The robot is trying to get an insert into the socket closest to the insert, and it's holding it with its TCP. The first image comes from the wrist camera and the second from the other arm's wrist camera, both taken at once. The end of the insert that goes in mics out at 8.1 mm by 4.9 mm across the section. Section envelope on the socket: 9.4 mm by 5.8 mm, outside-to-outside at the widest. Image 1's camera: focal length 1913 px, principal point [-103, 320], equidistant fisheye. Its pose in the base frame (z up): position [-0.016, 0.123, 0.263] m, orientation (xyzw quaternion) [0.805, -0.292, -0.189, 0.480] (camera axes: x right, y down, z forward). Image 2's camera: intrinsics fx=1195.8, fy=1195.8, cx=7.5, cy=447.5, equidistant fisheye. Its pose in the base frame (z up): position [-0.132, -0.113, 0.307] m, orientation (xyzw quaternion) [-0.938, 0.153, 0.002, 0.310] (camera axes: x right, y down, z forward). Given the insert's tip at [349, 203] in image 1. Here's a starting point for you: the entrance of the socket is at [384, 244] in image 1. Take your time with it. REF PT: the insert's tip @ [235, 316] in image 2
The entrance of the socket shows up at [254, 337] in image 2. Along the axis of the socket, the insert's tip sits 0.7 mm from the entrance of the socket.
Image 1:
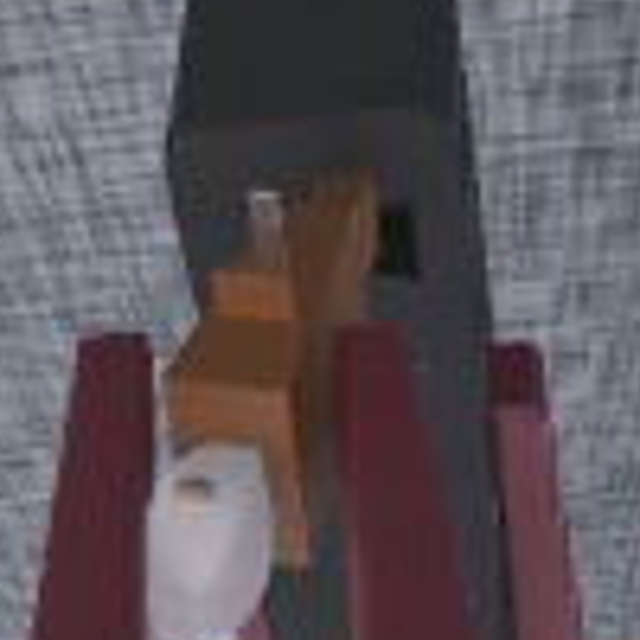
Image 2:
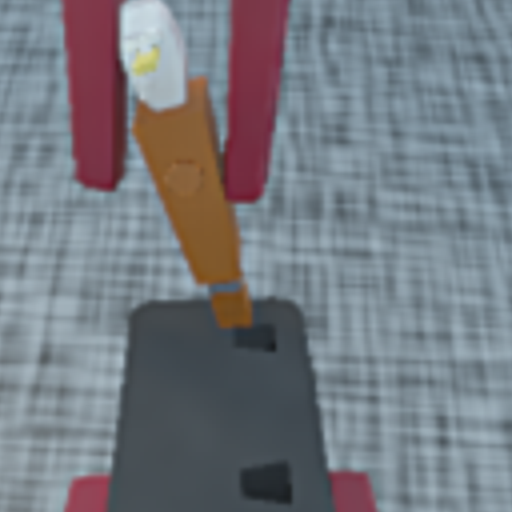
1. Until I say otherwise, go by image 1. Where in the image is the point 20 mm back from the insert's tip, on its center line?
[288, 354]

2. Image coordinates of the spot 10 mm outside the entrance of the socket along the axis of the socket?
[384, 317]

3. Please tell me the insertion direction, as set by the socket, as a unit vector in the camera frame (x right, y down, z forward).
[0.19, -0.65, 0.73]

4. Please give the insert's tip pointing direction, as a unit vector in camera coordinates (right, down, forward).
[0.41, -0.65, 0.64]

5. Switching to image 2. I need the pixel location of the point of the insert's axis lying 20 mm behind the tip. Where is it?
[198, 192]

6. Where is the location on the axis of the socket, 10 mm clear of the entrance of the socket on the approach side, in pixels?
[253, 273]

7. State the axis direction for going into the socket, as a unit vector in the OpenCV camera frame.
[0.11, 0.85, 0.52]

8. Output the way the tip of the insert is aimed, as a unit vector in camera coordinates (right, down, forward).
[0.33, 0.82, 0.46]

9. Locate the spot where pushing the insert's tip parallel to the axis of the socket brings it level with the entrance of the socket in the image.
[235, 321]

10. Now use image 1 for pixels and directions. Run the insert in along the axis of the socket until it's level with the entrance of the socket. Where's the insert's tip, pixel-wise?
[349, 199]

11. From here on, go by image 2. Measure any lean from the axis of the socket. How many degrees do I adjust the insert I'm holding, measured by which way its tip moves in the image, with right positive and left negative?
-14°

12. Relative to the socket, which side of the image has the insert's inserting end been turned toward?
Right

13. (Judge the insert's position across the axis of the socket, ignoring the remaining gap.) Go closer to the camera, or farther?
Closer.

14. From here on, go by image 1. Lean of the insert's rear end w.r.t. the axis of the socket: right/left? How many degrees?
13 deg left
